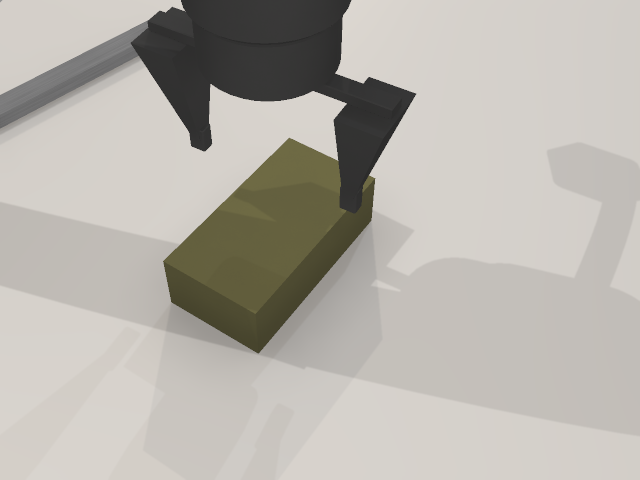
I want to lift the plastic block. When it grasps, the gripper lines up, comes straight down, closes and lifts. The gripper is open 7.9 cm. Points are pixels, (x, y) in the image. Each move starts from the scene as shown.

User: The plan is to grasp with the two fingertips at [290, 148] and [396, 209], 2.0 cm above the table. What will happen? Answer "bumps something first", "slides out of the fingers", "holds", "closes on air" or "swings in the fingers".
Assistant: slides out of the fingers

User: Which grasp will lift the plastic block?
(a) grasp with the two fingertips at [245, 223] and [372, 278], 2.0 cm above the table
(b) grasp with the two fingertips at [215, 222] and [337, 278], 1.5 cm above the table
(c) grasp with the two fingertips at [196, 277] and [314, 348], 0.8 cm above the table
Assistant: (b)

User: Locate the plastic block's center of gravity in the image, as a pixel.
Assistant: [274, 239]
